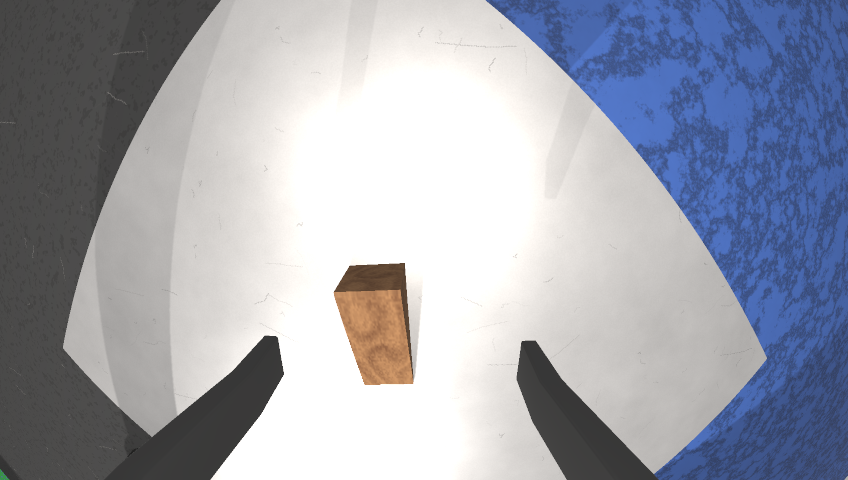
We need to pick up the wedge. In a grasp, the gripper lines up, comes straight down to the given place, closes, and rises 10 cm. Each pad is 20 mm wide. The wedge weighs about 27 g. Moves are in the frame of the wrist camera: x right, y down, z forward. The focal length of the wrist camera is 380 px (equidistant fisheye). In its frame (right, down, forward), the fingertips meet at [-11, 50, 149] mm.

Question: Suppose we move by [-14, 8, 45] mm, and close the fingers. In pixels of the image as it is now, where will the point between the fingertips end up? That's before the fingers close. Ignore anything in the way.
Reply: [376, 350]

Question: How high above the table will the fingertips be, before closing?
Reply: 14 mm

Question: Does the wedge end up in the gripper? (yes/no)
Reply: yes

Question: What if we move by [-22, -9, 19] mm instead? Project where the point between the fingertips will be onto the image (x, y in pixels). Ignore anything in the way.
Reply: [352, 330]

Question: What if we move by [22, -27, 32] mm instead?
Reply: [446, 286]

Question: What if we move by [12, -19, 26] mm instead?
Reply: [426, 306]

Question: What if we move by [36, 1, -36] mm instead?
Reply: [501, 398]

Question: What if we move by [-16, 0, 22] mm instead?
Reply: [366, 347]

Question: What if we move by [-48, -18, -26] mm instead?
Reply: [256, 329]

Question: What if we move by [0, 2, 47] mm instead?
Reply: [403, 337]
